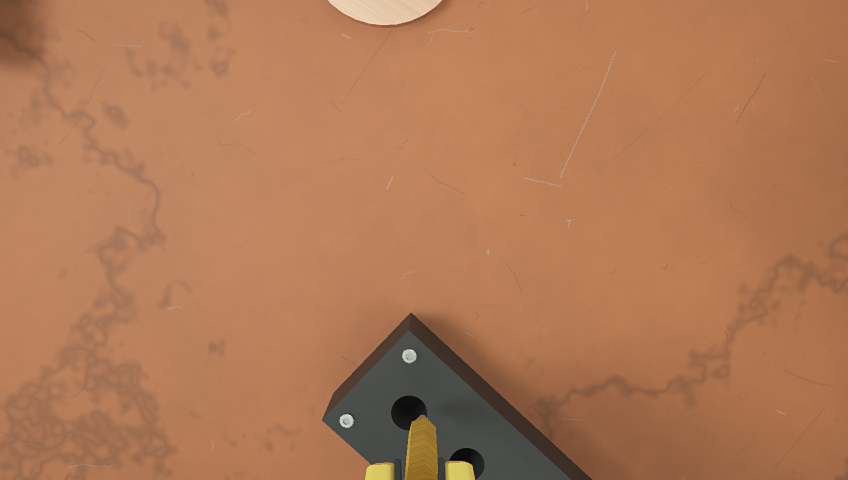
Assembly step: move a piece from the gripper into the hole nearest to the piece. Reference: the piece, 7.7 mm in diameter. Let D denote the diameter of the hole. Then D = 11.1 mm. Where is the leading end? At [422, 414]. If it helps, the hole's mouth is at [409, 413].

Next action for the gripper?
Tilt the piece's back end 6.8 degrees farther from the camera, pivoting on its leading end. Shift the piece 4.0 mm left and 2.1 mm farther from the camera. Then guide it straight in.
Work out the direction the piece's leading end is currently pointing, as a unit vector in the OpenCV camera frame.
[0.00, 0.01, 1.00]
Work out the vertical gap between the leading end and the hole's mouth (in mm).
5.7
